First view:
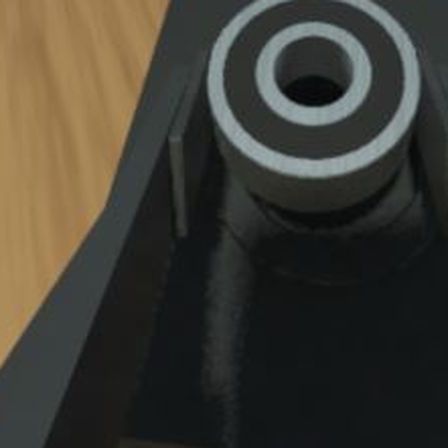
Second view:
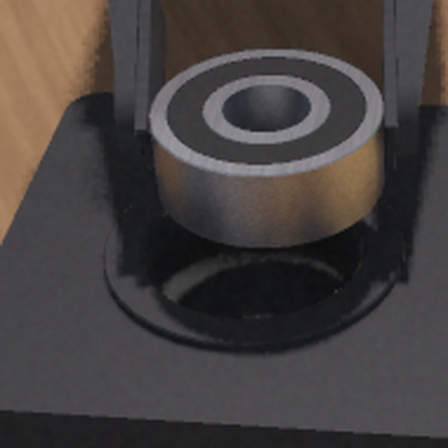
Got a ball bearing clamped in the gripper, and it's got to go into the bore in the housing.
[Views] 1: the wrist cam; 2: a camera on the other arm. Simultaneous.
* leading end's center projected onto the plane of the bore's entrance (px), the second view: (275, 241)
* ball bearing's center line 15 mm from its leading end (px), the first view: (313, 70)
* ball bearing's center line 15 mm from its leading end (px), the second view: (266, 108)
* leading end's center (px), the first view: (313, 108)
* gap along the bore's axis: 14.8 mm
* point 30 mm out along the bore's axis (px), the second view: (242, 109)
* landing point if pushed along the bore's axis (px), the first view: (313, 141)
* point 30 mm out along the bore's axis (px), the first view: (335, 68)
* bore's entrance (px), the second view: (253, 243)
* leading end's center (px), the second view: (271, 178)
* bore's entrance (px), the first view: (331, 139)

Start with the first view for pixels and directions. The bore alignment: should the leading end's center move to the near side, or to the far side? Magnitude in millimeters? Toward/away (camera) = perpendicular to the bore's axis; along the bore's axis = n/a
far side, 0.6 mm

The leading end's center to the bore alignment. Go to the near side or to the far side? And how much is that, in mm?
far side, 0.6 mm

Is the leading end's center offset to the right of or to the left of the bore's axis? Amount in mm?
left, 4.2 mm

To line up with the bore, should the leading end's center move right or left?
right

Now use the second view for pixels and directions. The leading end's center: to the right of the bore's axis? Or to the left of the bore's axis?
right

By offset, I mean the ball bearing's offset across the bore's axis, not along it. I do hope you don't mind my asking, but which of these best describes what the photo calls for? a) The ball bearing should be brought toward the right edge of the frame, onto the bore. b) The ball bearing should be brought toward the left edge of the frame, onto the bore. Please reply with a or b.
b
